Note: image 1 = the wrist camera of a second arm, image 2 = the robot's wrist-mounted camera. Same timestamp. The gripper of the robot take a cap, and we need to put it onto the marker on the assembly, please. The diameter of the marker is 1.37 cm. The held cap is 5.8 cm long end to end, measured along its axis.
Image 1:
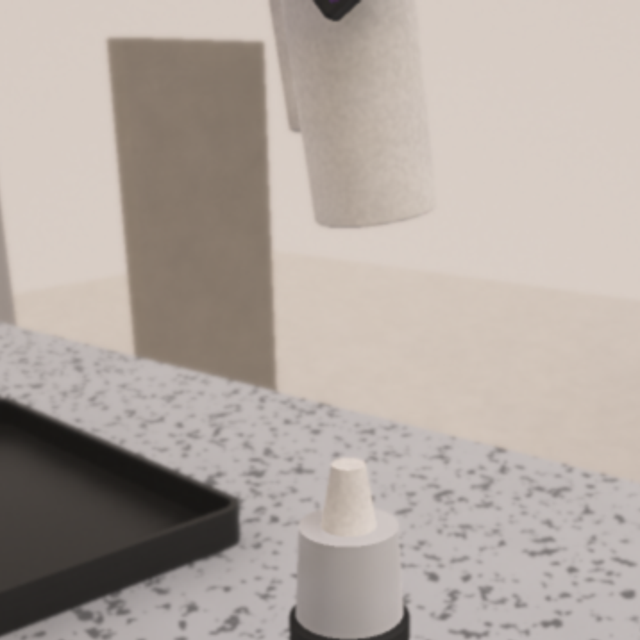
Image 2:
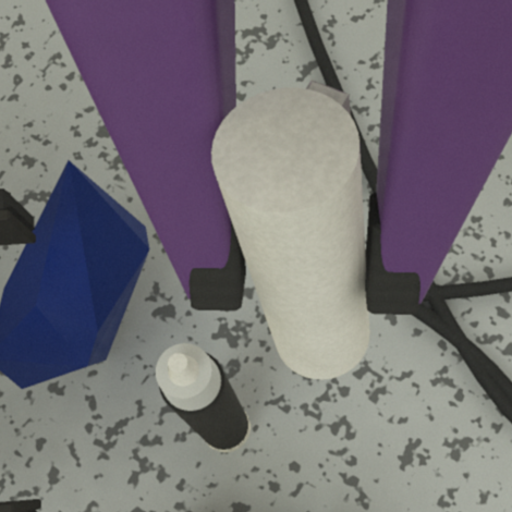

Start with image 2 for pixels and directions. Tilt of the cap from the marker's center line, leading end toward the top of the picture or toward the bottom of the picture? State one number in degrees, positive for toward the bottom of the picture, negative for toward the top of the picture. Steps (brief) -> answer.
Leading end at (322, 334)
50 mm back along its center line: (292, 185)
If it were straight, that would be at (326, 230)
The difference has a component of 47.5 px toward the top of the picture
At about 7.64 px/mm, that's 47.5 / 7.64 = 6.2 mm
Its back end leans asin(6.2 / 50) = 7° that way, so its leading end points toward the bottom of the picture
=> +7
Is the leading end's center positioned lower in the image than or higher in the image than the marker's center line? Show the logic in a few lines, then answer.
Leading end at (322, 334), marker at (177, 362)
Gap along the axis ≈ 25.6 mm
Pushed straight on, it lands at (321, 365)
Its miss has a component of 3.1 px toward the bottom of the picture
Scale that way ≈ 4.68 px/mm
Offset = 3.1 / 4.68 = 0.7 mm
=> lower
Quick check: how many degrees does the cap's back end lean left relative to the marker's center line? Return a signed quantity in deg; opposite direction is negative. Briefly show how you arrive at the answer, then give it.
Leading end at (322, 334)
50 mm back along its center line: (292, 185)
If it were straight, that would be at (326, 230)
The difference has a component of 33.6 px left
At about 8.27 px/mm, that's 33.6 / 8.27 = 4.1 mm
Its back end leans asin(4.1 / 50) = 5° that way, so its leading end points right
=> +5
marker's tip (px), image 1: (348, 464)
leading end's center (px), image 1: (375, 213)
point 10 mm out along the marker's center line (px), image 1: (347, 383)
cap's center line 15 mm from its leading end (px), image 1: (361, 98)
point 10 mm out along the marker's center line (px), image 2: (169, 351)
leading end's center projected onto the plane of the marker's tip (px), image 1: (375, 391)
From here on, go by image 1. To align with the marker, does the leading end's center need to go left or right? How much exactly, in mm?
3.6 mm left
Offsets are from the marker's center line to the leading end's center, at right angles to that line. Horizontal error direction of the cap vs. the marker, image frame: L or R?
R
